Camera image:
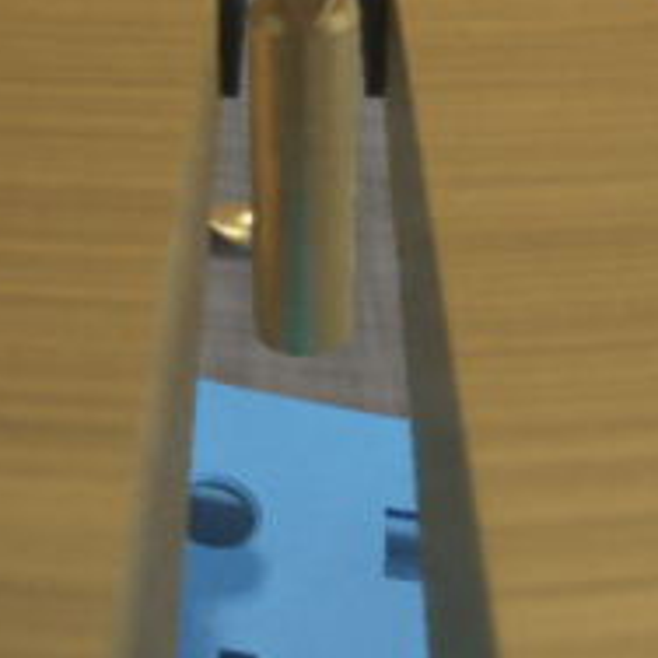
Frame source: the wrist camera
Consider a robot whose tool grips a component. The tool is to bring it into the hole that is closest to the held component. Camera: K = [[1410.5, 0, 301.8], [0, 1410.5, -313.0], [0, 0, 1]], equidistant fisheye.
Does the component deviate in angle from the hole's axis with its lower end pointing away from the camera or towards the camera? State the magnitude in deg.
1° towards

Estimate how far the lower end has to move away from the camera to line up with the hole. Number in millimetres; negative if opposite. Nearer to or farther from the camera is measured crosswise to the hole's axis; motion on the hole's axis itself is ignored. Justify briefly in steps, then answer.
Lower end at [302, 331], hole at [214, 510]
Gap along the axis ≈ 34.5 mm
Pushed straight in, it lands at [225, 529]
Its miss has a component of 14.4 px towards the camera
Scale that way ≈ 6.77 px/mm
Offset = 14.4 / 6.77 = 2.1 mm
=> +2.1

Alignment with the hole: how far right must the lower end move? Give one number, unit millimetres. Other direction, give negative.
-2.0

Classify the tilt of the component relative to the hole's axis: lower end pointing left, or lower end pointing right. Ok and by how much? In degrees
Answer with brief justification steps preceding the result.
Lower end at [302, 331]
30 mm back along its center line: [301, 70]
If it were straight, that would be at [389, 93]
The difference has a component of 90.4 px left
At about 11.78 px/mm, that's 90.4 / 11.78 = 7.7 mm
Its back end leans asin(7.7 / 30) = 15° that way, so its lower end points right
=> 15° right

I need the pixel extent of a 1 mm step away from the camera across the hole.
6.7

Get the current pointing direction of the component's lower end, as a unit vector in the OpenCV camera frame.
[0.00, 0.96, 0.27]

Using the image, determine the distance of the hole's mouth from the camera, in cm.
16.7 cm
